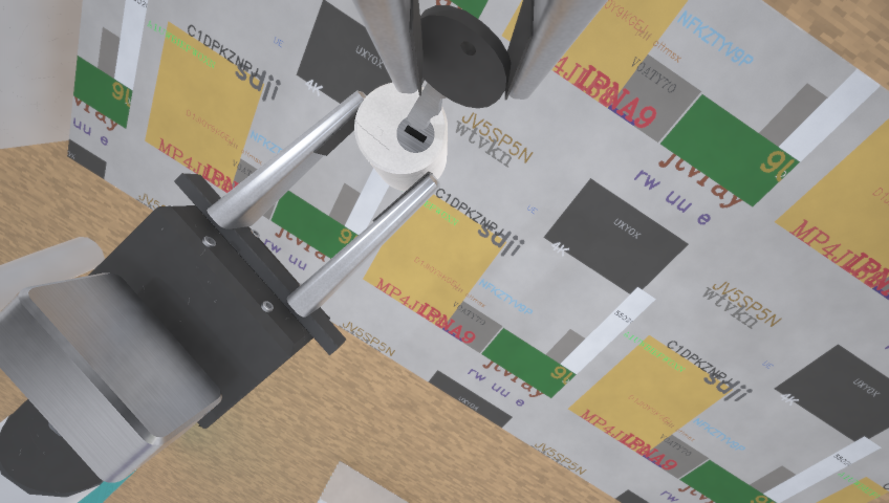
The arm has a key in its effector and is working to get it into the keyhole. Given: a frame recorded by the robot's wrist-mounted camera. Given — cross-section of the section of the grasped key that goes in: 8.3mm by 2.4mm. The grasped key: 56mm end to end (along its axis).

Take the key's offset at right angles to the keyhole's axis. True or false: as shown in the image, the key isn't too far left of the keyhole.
True
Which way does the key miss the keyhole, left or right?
right
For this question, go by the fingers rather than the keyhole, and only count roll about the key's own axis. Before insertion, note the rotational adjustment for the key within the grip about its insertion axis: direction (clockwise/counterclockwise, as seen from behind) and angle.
Counterclockwise, 27.2°
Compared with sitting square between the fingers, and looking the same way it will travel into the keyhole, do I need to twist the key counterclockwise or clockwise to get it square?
counterclockwise
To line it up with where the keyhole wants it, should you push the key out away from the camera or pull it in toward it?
Pull in
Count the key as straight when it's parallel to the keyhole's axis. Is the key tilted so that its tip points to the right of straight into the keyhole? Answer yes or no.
no
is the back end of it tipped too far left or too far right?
right
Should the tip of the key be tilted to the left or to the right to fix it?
The tip should be tilted to the right.
